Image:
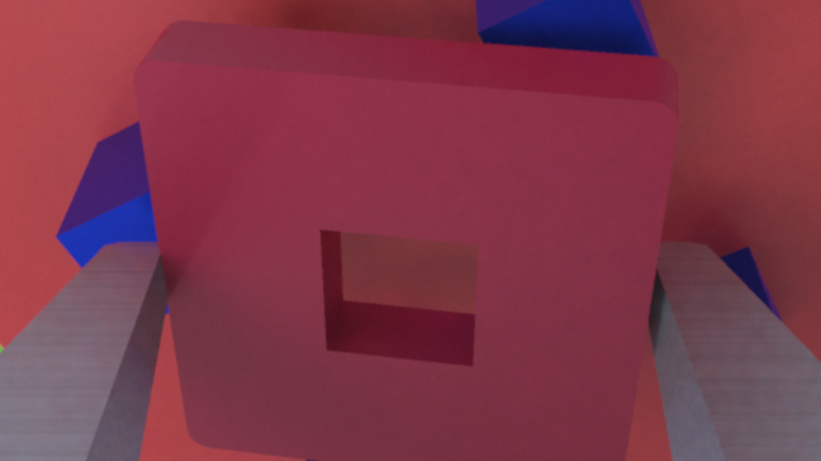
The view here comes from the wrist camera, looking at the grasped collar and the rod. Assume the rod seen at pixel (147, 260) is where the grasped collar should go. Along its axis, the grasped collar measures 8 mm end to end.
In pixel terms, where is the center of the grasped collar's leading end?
(412, 250)
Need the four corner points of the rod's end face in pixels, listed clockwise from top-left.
(55, 236), (163, 184), (237, 282), (132, 329)
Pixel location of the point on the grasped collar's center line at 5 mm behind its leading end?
(403, 282)
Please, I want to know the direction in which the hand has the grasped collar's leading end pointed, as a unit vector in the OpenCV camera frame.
[0.17, -0.62, 0.76]
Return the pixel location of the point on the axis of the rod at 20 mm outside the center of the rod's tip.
(104, 390)
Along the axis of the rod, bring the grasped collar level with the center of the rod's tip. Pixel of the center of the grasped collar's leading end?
(413, 226)
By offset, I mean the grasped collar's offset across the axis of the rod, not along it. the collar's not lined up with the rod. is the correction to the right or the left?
to the left
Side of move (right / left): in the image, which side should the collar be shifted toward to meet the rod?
Left
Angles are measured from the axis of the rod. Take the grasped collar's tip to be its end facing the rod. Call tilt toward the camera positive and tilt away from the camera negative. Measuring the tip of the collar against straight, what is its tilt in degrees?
+3.9°
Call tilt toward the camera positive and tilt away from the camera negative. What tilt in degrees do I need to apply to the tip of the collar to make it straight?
-3.9°
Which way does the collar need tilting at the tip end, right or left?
Left
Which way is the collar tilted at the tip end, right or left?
Right
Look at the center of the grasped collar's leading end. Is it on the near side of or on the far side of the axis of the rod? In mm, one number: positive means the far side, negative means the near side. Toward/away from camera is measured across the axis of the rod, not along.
-9.7
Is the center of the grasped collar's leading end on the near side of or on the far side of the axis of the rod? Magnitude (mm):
Near side, 9.7 mm
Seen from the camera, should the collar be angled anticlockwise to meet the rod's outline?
Yes
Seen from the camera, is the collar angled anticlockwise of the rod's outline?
No
